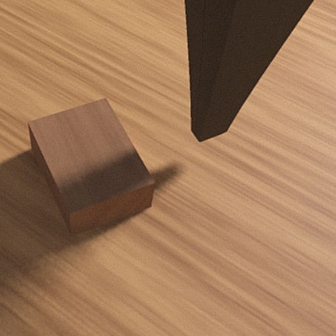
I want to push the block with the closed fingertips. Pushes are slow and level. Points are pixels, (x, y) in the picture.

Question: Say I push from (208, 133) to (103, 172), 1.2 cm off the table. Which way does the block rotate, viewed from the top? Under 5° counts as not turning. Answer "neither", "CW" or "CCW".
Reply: CW
